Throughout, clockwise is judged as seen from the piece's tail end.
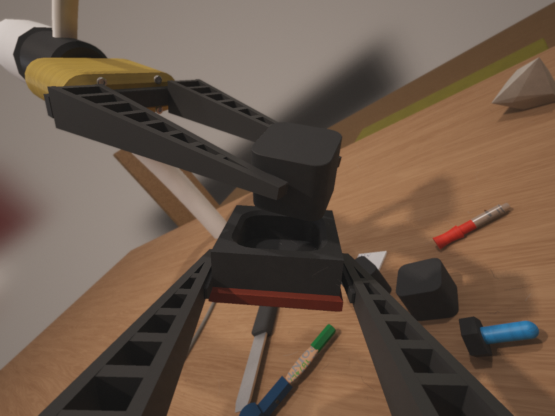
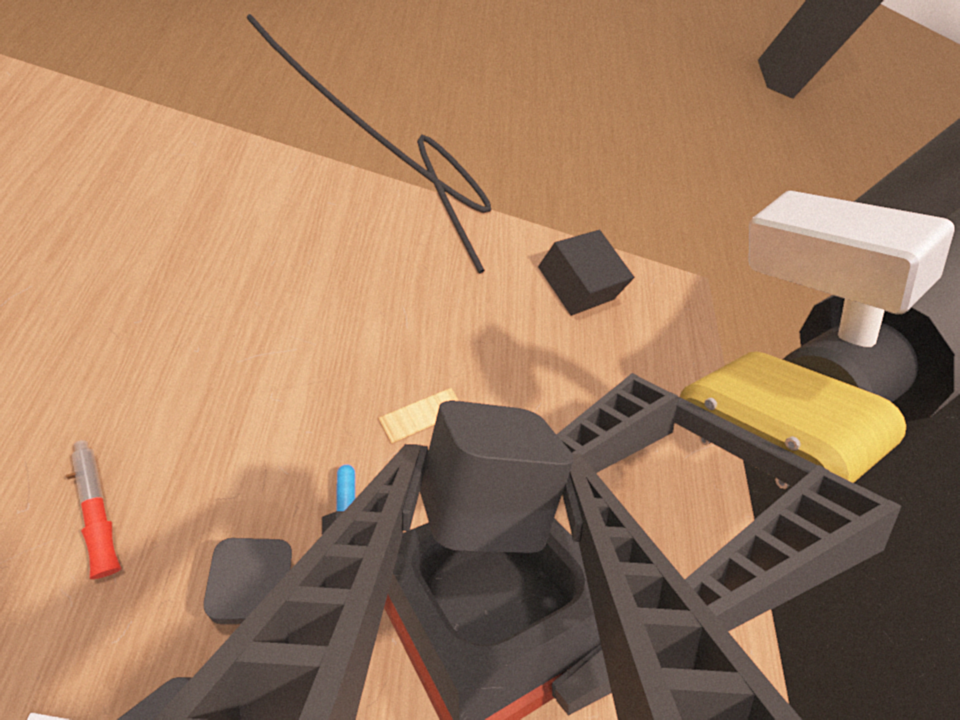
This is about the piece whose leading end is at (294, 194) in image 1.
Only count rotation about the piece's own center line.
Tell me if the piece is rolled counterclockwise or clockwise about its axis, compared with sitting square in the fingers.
Counterclockwise

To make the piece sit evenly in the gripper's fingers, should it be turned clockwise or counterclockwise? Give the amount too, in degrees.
Clockwise, 17 degrees

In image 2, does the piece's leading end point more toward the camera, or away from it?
Away
